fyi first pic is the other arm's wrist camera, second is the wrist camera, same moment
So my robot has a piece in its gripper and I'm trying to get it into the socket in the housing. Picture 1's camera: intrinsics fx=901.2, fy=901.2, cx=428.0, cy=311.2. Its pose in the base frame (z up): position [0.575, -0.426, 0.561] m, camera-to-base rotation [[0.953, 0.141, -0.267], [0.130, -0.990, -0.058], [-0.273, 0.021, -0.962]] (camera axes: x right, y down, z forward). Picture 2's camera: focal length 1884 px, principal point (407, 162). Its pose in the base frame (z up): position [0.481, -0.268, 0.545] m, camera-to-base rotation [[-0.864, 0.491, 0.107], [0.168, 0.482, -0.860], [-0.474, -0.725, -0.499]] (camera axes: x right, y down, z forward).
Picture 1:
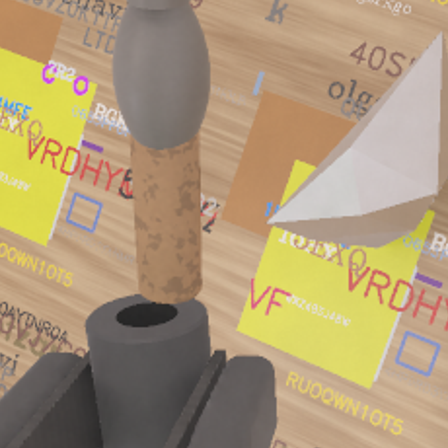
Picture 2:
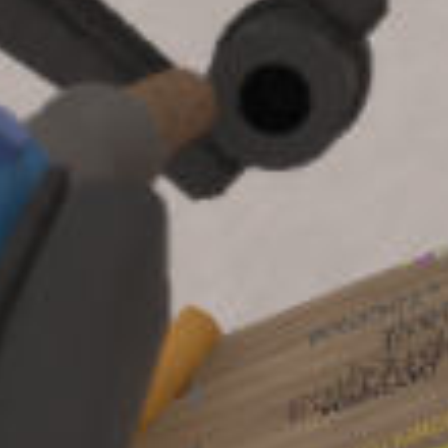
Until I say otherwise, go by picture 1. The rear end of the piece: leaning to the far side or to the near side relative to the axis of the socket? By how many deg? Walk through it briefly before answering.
If it were straight, the piece would be seen about 68° from end-on
It's seen about 60° from end-on
Its rear end leans 68 - 60 = 8° to the near side, so its tip points to the far side
Answer: 8° to the near side

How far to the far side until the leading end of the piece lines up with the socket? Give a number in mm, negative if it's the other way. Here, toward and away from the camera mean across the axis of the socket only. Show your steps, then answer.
Tip at (170, 289), socket at (147, 314)
Gap along the axis ≈ 6.4 mm
Pushed straight in, it lands at (175, 338)
Its miss has a component of 26.7 px to the near side
Scale that way ≈ 3.37 px/mm
Offset = 26.7 / 3.37 = 7.9 mm
Answer: 7.9

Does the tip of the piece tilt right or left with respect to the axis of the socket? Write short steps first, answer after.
Tip at (170, 289)
30 mm back along its center line: (160, 29)
If it were straight, that would be at (141, 21)
The difference has a component of 17.3 px right
At about 10.21 px/mm, that's 17.3 / 10.21 = 1.7 mm
Its rear end leans asin(1.7 / 30) = 3° that way, so its tip points left
Answer: left
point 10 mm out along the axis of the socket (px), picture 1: (138, 240)
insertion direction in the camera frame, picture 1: [-0.02, 0.91, 0.41]
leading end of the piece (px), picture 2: (182, 103)
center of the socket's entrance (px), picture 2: (274, 99)
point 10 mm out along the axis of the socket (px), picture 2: (265, 114)
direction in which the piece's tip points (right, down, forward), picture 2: [0.16, -0.17, 0.97]
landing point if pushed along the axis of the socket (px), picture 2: (191, 94)

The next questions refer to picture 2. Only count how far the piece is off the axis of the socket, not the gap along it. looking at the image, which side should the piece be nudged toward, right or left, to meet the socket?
right

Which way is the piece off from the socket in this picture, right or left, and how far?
Left, 8.5 mm
